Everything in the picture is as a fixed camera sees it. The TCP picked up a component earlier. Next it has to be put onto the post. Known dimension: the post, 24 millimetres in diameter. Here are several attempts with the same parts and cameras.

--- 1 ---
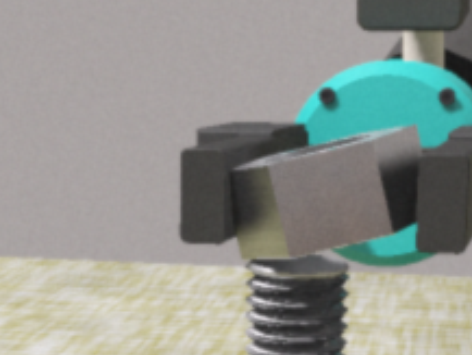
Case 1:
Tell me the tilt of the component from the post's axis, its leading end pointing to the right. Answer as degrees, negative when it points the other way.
15
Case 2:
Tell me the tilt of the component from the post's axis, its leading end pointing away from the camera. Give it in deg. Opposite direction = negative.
-3
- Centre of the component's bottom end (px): [338, 237]
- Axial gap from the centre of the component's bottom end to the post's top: 6 mm

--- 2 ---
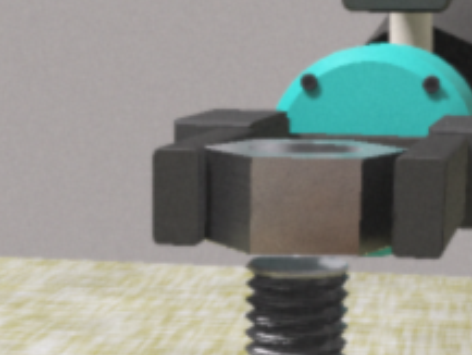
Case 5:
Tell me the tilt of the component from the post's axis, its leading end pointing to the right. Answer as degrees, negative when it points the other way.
0
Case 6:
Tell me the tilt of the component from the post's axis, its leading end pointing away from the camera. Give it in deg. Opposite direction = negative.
0
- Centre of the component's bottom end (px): [302, 241]
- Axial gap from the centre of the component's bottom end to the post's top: 6 mm

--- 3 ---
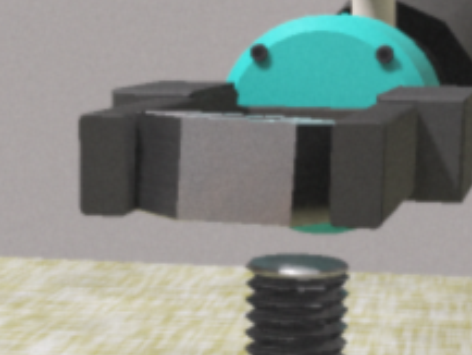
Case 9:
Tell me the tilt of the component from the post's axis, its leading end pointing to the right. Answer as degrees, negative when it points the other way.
-2
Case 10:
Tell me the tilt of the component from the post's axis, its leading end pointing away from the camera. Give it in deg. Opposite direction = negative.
-3
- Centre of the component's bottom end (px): [235, 215]
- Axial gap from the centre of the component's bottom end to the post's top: 14 mm

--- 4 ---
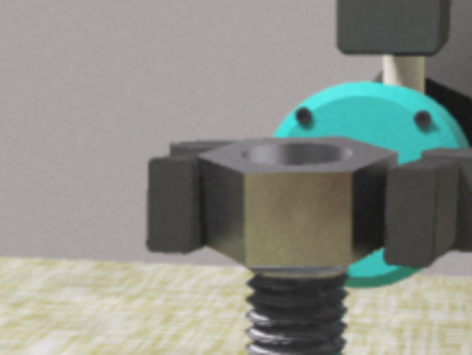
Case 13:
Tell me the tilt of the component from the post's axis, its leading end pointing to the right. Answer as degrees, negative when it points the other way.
2
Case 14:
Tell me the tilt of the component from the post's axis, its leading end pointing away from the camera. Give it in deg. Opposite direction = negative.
6
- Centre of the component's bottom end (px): [296, 243]
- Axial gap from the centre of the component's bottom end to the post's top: 5 mm

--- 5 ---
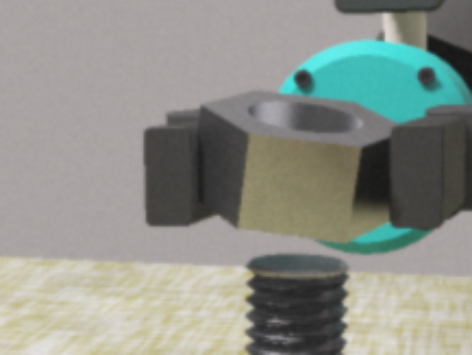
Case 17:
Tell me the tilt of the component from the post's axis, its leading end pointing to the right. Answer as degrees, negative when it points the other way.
-6
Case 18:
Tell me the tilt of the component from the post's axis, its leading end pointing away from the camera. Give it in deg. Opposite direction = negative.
10
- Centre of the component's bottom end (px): [292, 208]
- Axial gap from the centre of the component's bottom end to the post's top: 14 mm

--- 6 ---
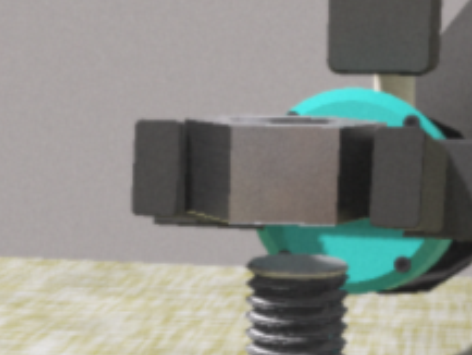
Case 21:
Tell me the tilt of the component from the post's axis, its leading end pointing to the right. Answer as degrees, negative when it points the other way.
0
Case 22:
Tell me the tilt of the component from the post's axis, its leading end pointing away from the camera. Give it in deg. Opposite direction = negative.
-1
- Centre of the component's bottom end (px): [282, 213]
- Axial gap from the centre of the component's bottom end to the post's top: 12 mm

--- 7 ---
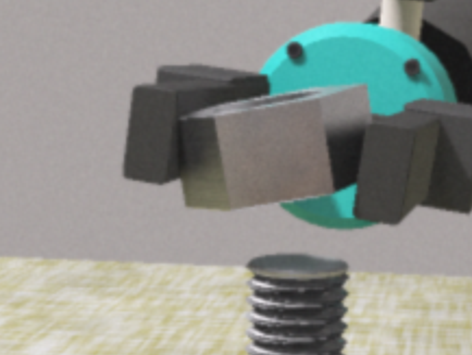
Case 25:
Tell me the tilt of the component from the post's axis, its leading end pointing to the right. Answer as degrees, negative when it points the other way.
11
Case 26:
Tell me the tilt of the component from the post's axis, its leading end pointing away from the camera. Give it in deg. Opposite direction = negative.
0
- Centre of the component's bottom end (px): [282, 191]
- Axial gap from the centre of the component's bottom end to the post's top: 16 mm

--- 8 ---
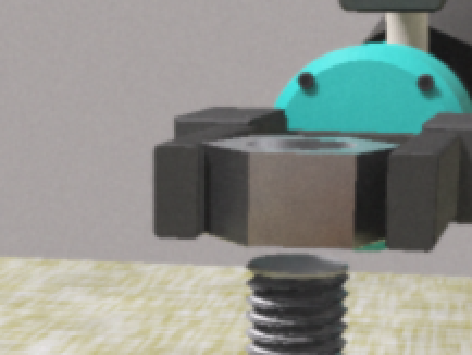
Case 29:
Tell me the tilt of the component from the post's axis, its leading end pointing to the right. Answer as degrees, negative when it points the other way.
0
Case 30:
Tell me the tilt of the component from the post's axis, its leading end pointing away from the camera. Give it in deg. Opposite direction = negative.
0
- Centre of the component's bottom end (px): [298, 235]
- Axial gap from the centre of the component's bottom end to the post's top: 6 mm
